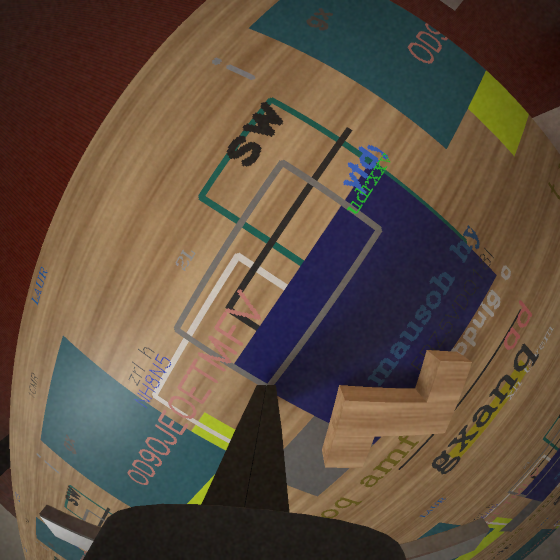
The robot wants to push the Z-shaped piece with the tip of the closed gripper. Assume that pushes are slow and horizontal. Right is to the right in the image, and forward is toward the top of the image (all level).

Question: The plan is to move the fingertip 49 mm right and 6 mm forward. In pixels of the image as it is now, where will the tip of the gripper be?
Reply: (357, 386)

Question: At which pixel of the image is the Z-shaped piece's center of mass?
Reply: (396, 412)

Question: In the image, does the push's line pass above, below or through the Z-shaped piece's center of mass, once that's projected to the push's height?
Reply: Above it

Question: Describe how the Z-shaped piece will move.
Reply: It slides, and turns clockwise by about 5° (seen from above).

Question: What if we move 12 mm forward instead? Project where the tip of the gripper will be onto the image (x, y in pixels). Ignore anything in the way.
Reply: (266, 378)
